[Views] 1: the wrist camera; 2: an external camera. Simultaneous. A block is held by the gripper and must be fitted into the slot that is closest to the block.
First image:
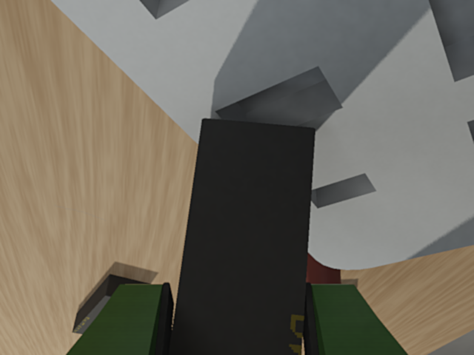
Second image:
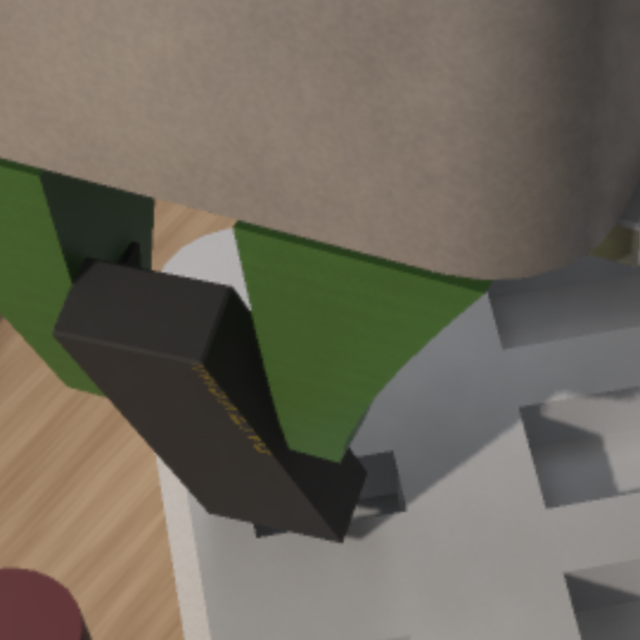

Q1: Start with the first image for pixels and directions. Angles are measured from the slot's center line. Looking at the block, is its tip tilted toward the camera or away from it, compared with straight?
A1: toward
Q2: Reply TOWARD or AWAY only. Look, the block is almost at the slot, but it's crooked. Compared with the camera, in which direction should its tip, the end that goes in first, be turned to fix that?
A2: AWAY
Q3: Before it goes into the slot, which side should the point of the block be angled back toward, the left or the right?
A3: It should be angled back toward the left.
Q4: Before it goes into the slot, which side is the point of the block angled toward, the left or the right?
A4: It's angled toward the right.
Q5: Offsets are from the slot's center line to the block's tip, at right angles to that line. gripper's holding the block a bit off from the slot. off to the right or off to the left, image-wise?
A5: to the left
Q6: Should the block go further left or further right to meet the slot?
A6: right
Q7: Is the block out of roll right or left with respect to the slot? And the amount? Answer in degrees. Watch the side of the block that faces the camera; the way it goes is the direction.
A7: 31.6° right
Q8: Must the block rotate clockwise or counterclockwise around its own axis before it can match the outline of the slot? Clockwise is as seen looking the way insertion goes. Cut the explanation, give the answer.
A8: Counterclockwise
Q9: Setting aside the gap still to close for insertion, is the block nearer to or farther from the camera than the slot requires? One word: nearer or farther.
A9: farther
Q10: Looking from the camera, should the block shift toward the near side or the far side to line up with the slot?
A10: Near side
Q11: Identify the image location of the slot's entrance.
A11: [278, 109]
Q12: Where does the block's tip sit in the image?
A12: [257, 133]
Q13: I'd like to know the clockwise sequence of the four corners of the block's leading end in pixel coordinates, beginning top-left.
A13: [202, 116], [315, 126], [308, 148], [207, 138]
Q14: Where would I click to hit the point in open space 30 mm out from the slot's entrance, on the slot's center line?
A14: [285, 269]
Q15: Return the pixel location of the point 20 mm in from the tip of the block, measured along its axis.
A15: [246, 246]
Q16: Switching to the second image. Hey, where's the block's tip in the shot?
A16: [288, 494]
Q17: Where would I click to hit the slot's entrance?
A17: [325, 493]
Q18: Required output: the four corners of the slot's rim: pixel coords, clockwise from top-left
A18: [244, 476], [393, 450], [407, 511], [256, 538]
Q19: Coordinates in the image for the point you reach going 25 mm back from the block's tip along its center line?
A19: [227, 417]
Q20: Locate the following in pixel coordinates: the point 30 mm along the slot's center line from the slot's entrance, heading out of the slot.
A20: [306, 335]
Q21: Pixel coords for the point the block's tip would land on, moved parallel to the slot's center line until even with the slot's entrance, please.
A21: [290, 506]
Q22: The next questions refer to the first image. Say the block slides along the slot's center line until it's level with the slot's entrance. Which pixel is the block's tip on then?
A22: [257, 123]
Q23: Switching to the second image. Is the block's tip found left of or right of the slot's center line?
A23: Left
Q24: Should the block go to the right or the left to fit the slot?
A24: It should go to the right.
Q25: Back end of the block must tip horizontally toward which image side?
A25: Right
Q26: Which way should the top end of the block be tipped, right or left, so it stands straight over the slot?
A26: It should be tipped right.
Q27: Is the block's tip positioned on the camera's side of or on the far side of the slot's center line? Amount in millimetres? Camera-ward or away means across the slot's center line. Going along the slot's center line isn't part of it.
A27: 1.4 mm to the camera's side
